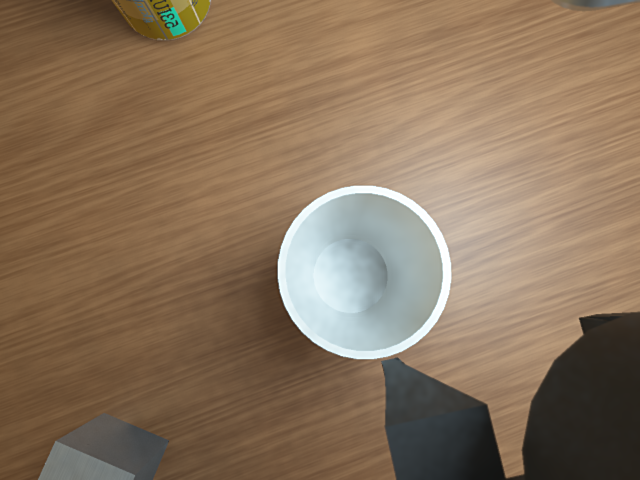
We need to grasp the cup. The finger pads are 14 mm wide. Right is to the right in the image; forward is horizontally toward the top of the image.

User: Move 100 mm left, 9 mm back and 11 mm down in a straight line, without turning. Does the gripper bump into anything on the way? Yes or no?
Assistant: No
